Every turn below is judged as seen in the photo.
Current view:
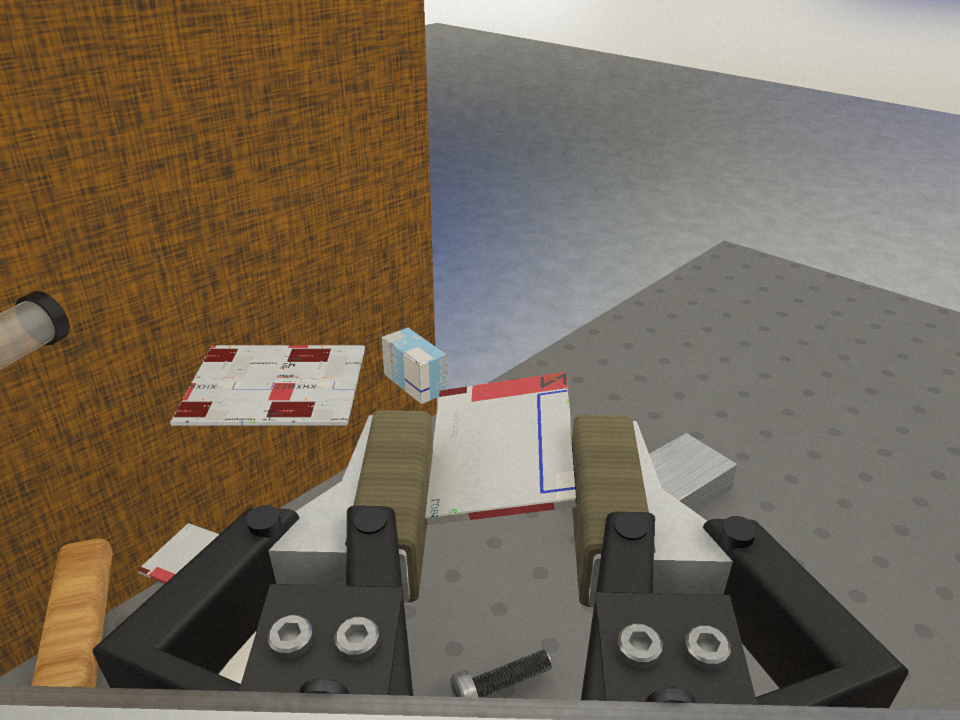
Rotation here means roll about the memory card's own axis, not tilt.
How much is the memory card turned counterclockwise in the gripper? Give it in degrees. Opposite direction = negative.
12.1

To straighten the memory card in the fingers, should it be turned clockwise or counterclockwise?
Clockwise
